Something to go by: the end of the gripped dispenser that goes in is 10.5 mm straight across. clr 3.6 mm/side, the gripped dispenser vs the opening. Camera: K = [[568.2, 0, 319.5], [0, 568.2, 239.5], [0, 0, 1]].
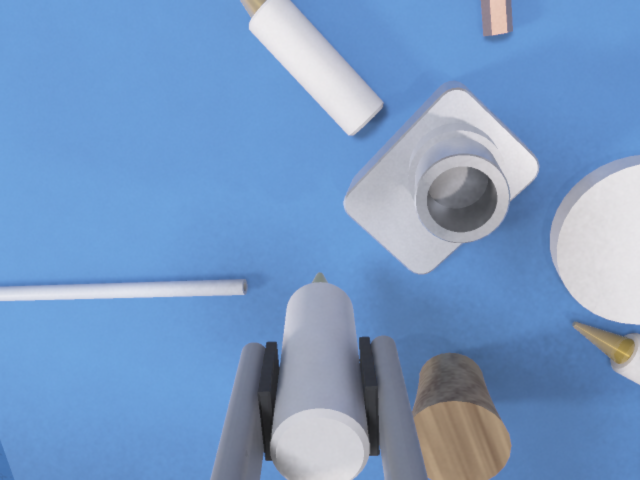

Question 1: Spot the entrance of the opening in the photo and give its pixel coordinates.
x=461, y=200
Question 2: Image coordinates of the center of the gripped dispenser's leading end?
x=319, y=275
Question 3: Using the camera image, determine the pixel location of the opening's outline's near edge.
x=468, y=166
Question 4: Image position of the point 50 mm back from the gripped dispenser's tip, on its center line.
x=319, y=379
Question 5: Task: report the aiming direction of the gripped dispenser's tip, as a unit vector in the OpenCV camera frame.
[0.00, -0.34, 0.94]
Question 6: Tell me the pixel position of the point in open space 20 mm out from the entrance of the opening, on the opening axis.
x=467, y=225
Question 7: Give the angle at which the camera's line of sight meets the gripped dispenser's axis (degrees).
24 deg
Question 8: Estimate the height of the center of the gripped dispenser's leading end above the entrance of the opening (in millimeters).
2.1 mm
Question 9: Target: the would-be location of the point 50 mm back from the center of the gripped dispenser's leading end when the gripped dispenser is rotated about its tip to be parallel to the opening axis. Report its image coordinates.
x=278, y=379
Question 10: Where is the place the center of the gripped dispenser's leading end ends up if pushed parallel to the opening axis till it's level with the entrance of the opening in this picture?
x=321, y=272
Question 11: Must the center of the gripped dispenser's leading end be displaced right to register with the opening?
yes
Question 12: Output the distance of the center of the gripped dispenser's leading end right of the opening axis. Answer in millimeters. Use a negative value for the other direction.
-34.1
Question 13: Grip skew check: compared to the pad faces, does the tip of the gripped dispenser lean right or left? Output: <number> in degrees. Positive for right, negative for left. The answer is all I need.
0
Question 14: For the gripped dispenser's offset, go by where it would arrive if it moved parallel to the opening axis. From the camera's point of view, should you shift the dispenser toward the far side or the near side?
The near side
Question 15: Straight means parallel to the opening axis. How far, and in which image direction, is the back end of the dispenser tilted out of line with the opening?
9° to the right
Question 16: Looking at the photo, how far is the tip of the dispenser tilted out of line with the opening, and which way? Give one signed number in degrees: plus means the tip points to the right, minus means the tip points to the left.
-9°
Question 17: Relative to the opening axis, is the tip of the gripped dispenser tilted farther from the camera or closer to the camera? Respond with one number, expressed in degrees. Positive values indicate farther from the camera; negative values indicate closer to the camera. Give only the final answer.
1
